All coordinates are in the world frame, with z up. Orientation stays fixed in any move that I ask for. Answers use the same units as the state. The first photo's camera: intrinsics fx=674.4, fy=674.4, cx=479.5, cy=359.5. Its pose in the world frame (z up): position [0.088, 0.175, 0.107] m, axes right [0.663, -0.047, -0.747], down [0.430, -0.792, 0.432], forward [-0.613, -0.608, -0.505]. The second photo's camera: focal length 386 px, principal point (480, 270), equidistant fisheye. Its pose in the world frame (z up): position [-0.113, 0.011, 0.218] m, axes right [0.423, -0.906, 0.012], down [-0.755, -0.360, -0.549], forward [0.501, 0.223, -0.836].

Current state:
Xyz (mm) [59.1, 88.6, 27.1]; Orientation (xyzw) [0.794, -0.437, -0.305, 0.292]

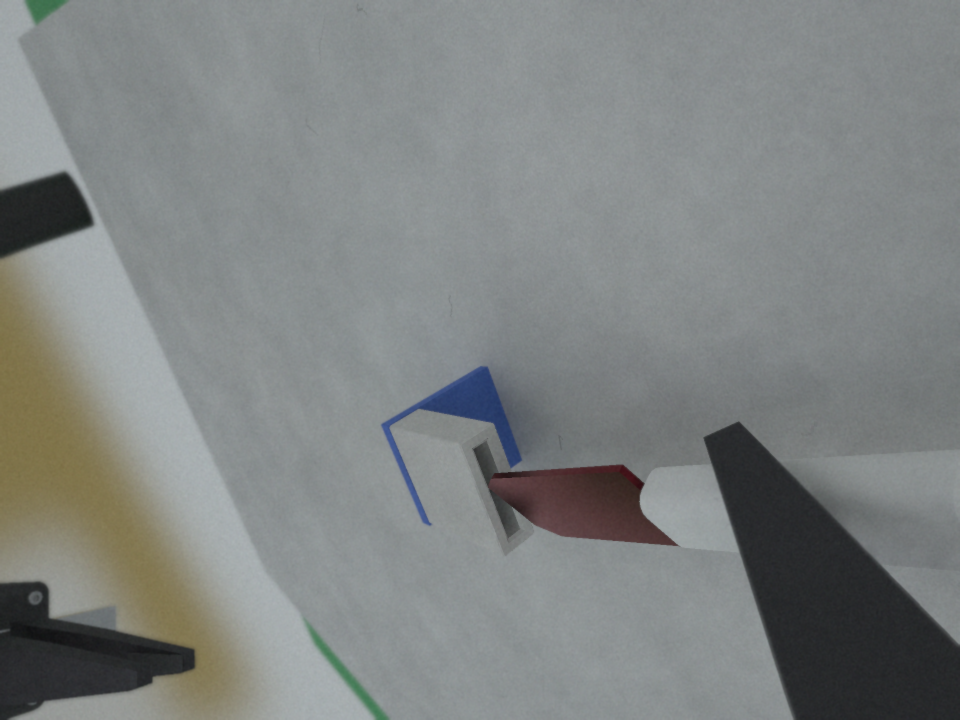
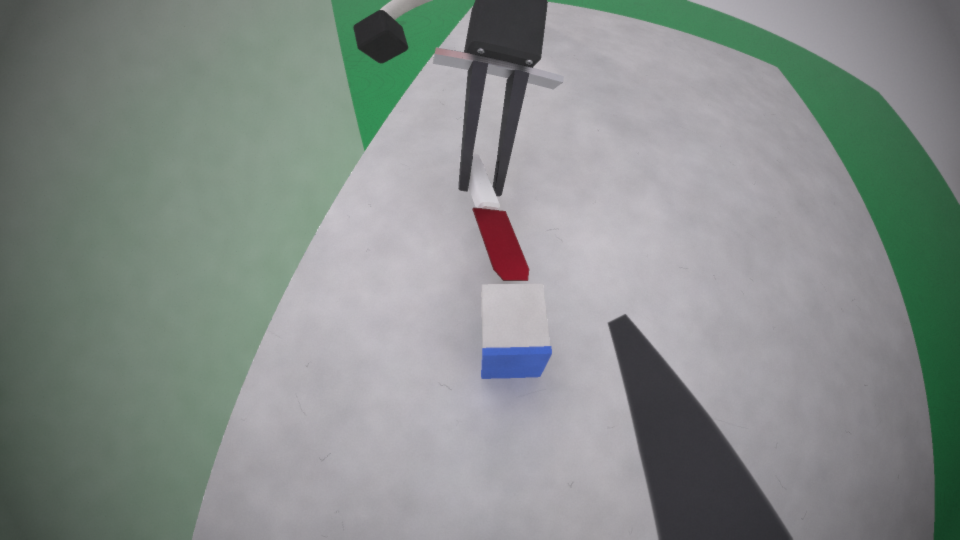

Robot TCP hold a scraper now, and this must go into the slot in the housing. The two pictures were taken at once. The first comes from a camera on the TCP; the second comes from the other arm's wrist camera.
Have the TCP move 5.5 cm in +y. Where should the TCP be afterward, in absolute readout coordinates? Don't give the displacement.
[59.1, 143.6, 27.1]
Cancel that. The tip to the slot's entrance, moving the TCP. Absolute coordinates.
[53.3, 88.8, 26.3]
